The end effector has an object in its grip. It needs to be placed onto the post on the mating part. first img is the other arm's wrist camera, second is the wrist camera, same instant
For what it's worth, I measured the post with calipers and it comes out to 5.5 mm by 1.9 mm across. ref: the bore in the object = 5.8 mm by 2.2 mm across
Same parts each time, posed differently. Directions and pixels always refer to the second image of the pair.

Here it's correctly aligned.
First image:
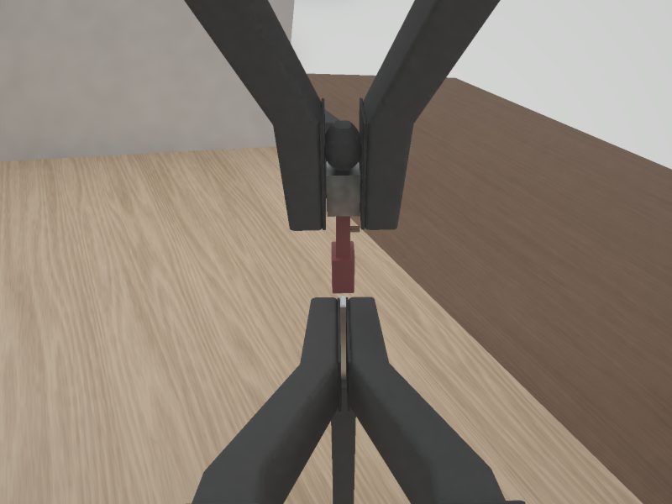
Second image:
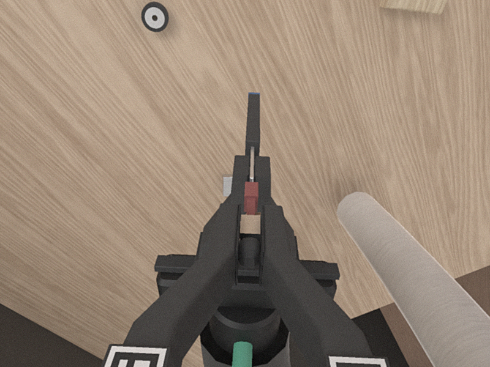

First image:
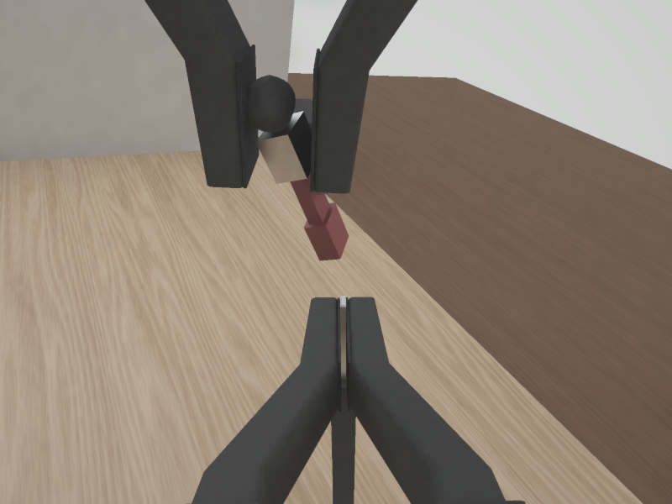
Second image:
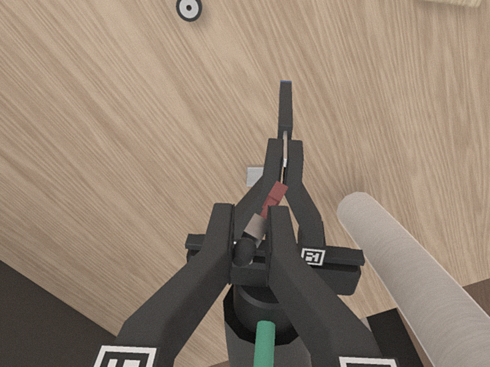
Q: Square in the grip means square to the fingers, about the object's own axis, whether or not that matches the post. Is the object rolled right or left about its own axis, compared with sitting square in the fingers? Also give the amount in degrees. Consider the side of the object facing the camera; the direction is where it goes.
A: right, 15.4°
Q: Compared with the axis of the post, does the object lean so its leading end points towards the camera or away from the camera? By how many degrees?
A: towards, 2.6°
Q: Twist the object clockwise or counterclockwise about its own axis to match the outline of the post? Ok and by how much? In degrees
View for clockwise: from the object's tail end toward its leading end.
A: counterclockwise, 16.4°
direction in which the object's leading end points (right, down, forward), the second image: [0.42, -0.59, 0.69]

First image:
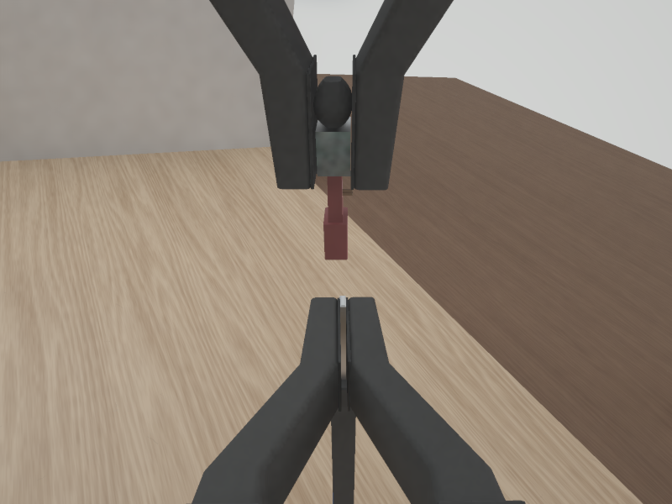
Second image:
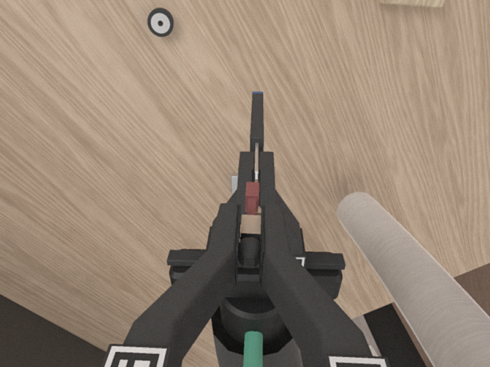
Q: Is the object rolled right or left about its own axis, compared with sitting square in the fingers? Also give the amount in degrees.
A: 0.0°
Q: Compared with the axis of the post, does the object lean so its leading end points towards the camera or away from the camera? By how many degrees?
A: away, 0.1°
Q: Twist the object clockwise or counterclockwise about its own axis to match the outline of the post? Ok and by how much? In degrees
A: counterclockwise, 2.2°
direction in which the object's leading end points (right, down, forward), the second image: [0.05, -0.58, 0.81]
